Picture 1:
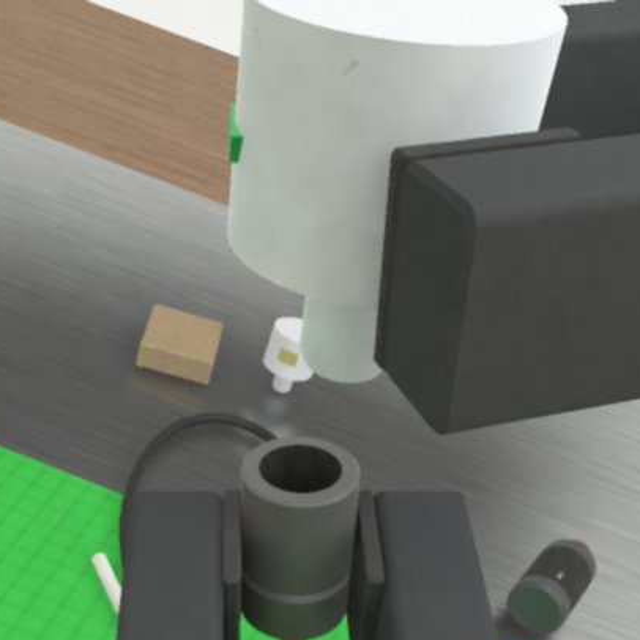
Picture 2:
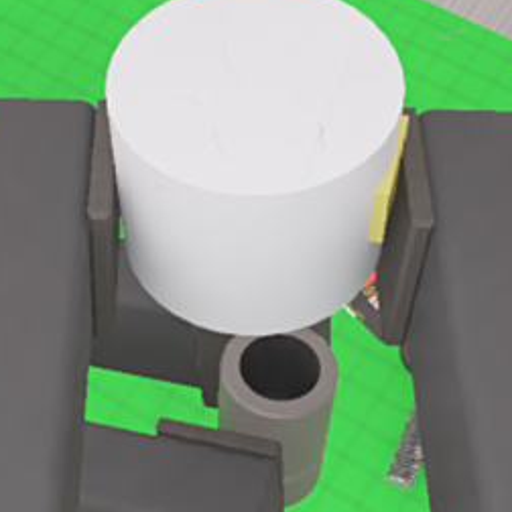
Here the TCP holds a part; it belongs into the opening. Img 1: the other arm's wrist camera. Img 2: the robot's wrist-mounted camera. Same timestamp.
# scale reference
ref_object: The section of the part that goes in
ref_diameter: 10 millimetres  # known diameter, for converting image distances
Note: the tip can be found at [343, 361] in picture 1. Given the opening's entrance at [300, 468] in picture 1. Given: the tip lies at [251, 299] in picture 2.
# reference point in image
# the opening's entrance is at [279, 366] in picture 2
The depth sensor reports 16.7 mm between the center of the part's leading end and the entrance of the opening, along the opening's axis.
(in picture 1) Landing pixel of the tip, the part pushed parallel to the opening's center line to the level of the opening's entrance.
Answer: [333, 485]

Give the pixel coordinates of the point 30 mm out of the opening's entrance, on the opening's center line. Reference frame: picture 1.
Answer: [313, 227]

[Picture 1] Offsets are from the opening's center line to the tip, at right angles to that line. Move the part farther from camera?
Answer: Yes

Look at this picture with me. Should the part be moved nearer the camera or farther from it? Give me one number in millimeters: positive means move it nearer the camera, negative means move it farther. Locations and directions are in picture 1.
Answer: -3 mm

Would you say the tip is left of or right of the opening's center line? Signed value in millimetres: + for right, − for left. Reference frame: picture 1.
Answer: 4

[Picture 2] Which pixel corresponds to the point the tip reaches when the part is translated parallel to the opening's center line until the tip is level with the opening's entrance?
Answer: [244, 383]

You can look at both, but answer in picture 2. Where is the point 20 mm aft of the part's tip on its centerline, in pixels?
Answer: [252, 186]

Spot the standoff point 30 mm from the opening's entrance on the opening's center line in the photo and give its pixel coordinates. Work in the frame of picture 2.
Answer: [299, 203]

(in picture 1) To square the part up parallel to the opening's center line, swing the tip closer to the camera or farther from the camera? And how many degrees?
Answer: 1.3° closer

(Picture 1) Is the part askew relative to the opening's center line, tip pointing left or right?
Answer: left

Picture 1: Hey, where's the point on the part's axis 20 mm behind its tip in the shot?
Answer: [374, 176]

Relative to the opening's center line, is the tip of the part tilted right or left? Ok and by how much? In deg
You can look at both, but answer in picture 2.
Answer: 2.4° right

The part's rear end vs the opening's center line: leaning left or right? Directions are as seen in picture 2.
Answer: left

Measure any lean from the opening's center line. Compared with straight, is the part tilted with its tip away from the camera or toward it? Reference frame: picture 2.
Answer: It's tilted with its tip away from the camera.
